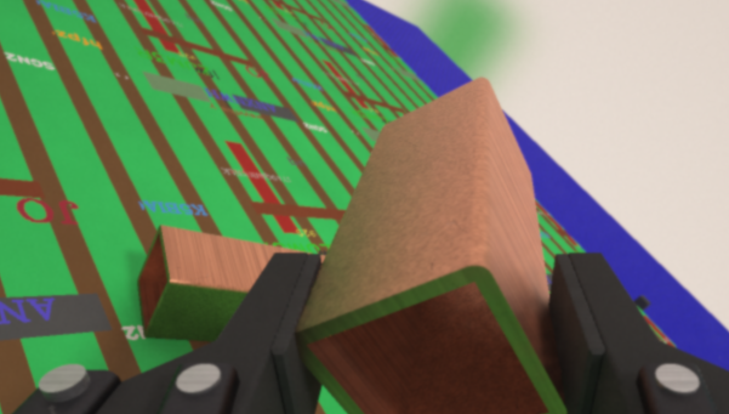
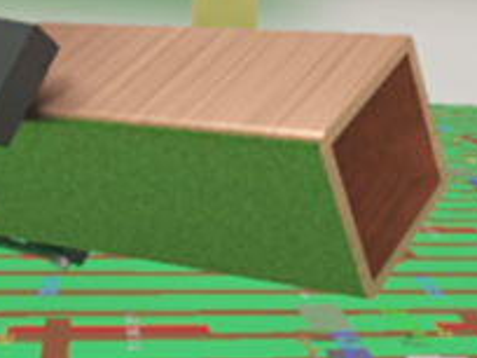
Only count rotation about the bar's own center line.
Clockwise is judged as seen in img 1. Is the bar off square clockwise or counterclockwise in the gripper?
Counterclockwise
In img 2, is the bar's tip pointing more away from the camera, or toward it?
Toward
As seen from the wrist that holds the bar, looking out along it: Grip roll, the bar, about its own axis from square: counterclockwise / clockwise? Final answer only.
Counterclockwise
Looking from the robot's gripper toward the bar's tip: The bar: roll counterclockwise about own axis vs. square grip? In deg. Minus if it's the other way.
+27.5
